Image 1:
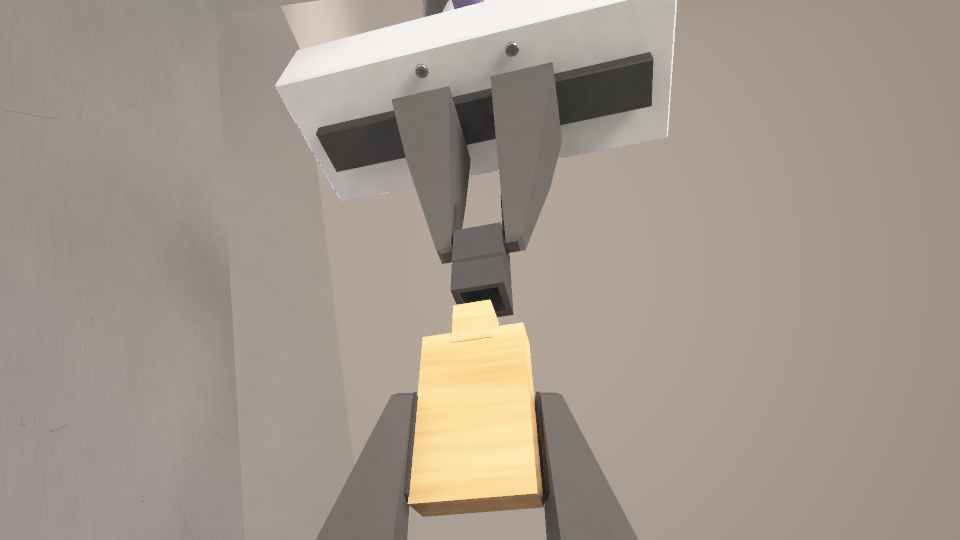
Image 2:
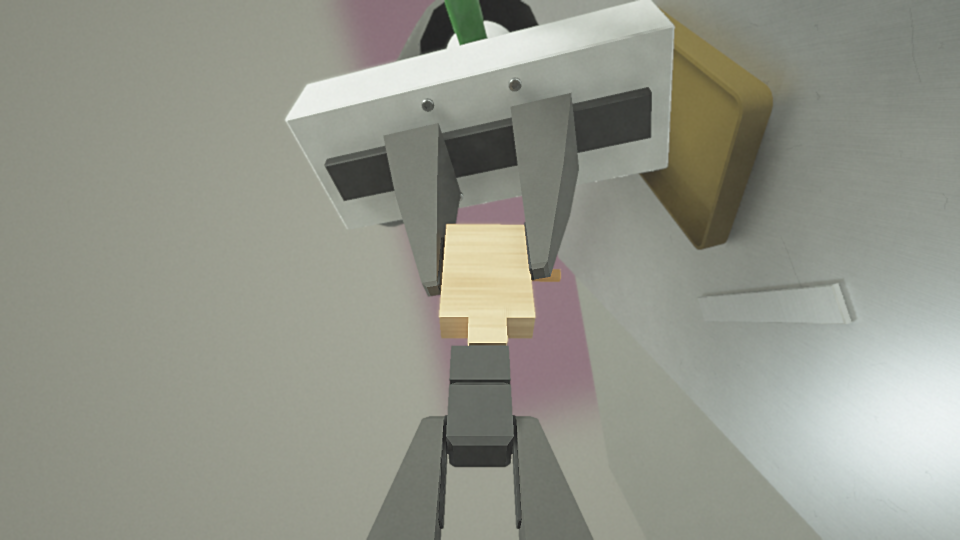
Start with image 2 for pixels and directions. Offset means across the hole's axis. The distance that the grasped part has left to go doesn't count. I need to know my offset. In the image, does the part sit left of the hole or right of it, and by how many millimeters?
Right of it, 1.9 mm
